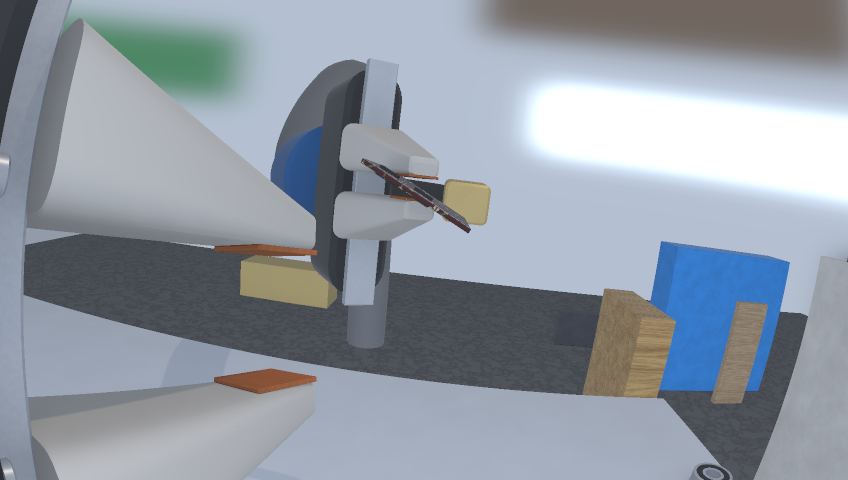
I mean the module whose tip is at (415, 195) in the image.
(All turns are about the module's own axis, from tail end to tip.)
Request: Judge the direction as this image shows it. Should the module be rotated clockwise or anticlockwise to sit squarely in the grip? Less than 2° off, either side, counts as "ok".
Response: Anticlockwise
